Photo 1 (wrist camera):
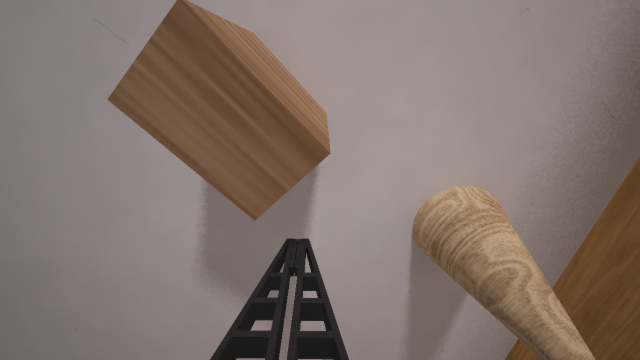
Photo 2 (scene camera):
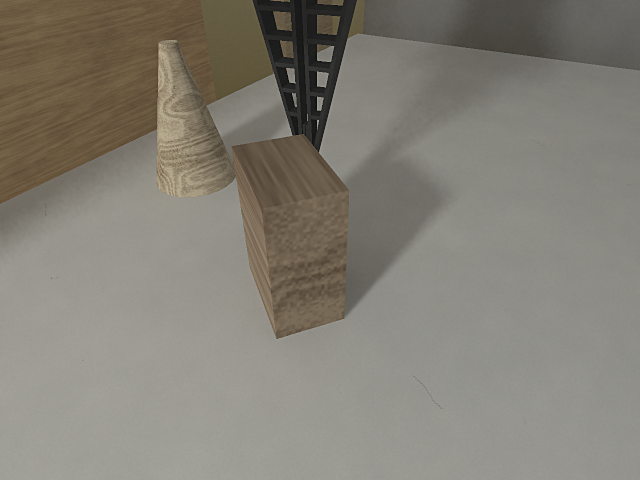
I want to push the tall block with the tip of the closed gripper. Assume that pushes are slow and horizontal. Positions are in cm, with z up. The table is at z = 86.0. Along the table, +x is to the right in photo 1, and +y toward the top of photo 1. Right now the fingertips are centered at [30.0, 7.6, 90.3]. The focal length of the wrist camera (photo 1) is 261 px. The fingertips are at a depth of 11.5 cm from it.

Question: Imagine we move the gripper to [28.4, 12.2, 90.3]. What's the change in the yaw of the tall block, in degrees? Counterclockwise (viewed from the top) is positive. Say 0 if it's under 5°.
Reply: -8

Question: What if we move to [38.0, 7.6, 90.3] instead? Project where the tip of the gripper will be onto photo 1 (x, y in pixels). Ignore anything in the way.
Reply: [479, 243]

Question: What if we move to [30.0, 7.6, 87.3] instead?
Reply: [302, 208]

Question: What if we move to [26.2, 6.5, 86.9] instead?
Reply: [238, 222]

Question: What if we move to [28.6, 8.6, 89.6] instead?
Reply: [267, 216]

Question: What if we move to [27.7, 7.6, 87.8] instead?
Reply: [259, 214]

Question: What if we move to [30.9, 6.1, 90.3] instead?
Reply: [318, 270]

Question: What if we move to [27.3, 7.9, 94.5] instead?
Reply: [193, 323]
